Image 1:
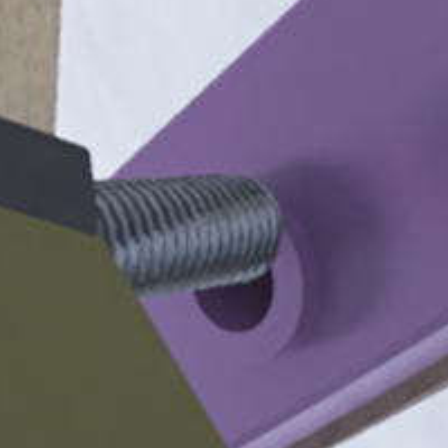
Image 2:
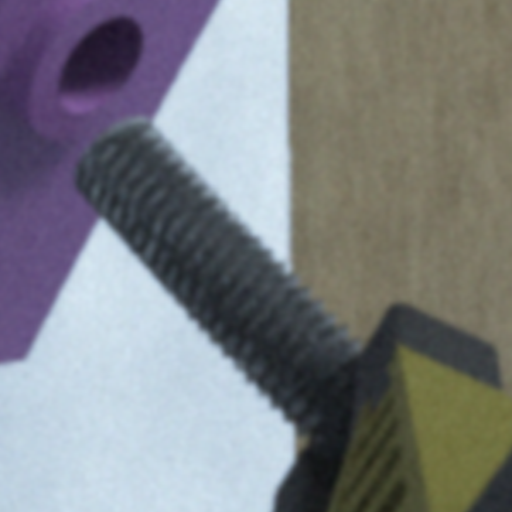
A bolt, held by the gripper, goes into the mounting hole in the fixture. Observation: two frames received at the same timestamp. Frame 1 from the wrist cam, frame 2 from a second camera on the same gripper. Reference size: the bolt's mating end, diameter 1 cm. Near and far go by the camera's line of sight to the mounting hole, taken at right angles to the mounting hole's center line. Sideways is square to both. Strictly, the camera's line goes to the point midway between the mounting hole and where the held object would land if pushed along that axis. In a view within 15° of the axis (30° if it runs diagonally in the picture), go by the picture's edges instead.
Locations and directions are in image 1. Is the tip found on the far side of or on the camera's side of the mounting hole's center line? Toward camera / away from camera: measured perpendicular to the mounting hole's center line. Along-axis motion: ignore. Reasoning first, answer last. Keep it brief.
Image 1: tip at (239, 227), mounting hole at (231, 279)
Image 2: tip at (112, 153), mounting hole at (101, 65)
Let g be the gap along the axis, d the offset away from image 1's camera, and s the offset downward in image 1
s ≈ -4.5 mm
In image 1 it looks -2.0 mm out along the axis: 0.64 g + 0.76 d + 0.02 s = -2.0
In image 2 it looks 5.9 mm across the axis (down is positive): -1.0 d = 5.9
Solving: g = 4.0 mm, d = -5.9 mm
=> camera's side

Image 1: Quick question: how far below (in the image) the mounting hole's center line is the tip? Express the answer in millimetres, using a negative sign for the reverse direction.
-4.5

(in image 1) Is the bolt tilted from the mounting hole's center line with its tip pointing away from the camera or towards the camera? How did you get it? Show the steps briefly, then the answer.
Tip at (239, 227)
10 mm back along its center line: (176, 234)
If it were straight, that would be at (166, 243)
The difference has a component of 11.0 px towards the camera
At about 8.73 px/mm, that's 11.0 / 8.73 = 1.3 mm
Its back end leans asin(1.3 / 10) = 7° that way, so its tip points away from the camera
=> away

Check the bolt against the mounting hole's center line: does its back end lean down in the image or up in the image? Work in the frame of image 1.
up
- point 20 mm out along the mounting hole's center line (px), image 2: (255, 188)
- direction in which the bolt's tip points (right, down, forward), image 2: [-0.69, -0.65, 0.33]
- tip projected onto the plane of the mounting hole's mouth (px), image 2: (84, 129)
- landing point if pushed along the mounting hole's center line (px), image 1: (265, 221)
